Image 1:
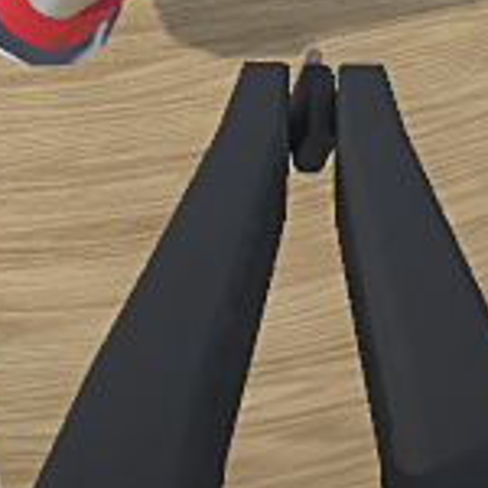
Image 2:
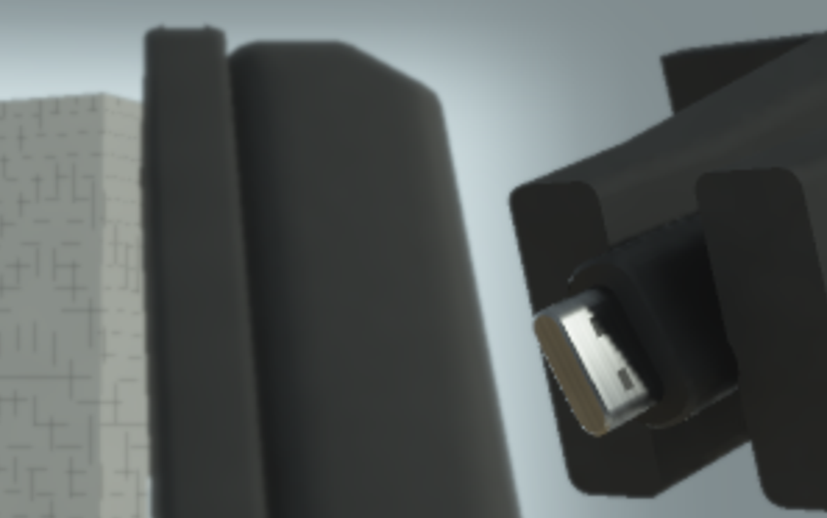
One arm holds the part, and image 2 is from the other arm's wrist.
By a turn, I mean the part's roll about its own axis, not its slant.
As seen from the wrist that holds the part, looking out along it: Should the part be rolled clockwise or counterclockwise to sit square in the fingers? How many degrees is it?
Counterclockwise, 19°
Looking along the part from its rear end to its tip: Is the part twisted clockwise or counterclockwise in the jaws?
Clockwise
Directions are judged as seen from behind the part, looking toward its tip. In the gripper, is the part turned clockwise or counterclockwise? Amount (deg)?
Clockwise, 19°
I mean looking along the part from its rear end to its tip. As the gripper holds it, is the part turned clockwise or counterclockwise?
Clockwise
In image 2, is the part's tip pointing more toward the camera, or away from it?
Toward
